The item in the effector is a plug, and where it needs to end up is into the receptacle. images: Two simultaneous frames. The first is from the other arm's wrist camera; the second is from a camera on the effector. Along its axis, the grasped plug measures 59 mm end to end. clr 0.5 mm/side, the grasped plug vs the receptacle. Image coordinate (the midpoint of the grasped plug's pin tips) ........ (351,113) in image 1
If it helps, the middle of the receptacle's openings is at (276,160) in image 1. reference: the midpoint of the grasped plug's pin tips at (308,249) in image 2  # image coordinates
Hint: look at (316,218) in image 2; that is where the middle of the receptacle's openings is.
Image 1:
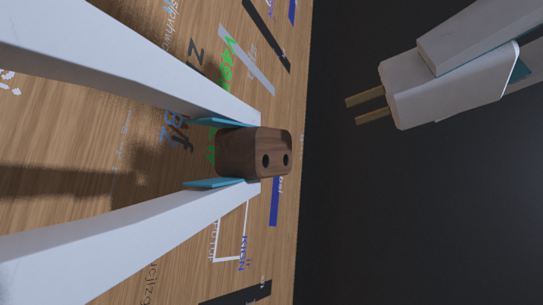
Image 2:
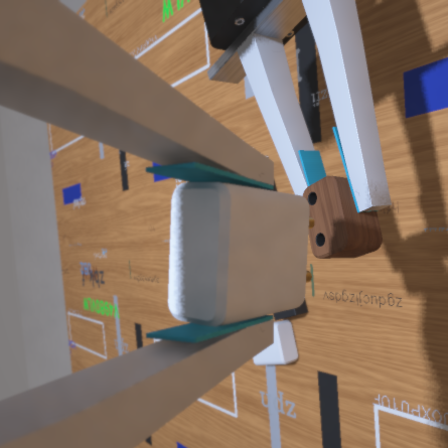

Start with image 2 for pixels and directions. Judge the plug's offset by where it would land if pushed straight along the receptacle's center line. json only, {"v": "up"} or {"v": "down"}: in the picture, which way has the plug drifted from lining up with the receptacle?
{"v": "down"}

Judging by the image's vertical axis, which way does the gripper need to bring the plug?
Up

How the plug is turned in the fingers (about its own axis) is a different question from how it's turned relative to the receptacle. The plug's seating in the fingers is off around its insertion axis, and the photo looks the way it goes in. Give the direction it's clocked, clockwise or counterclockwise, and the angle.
clockwise, 4°

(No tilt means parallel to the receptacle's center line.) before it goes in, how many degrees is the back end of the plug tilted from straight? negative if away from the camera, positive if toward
+18°

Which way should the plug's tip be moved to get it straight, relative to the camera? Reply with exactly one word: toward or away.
toward

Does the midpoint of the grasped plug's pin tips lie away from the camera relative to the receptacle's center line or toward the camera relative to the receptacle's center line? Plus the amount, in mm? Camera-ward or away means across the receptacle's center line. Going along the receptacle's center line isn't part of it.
27.4 mm toward

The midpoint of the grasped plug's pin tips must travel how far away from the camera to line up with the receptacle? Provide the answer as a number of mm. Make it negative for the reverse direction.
27.4

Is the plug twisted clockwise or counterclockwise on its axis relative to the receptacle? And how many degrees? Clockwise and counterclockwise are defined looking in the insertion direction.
20 degrees clockwise

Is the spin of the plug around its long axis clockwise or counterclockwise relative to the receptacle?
Clockwise

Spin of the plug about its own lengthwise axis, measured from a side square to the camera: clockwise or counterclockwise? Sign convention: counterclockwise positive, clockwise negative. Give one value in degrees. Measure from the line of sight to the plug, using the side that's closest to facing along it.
-6
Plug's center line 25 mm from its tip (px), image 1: (407,93)
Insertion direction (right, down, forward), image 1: [-0.87, 0.00, 0.50]
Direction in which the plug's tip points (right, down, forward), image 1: [-0.87, 0.30, 0.39]
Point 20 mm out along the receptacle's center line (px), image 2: (280,216)
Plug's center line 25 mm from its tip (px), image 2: (269,251)
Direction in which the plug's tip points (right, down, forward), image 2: [0.55, -0.02, 0.84]
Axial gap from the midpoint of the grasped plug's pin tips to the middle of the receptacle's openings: 28.9 mm
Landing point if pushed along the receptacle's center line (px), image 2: (363,249)
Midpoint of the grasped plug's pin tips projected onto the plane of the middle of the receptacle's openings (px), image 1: (295,117)

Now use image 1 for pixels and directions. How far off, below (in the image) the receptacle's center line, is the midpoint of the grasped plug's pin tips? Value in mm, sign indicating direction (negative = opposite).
-20.9

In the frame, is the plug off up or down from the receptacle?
up

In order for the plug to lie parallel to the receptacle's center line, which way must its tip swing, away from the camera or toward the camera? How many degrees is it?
7 degrees away

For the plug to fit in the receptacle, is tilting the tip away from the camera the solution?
Yes
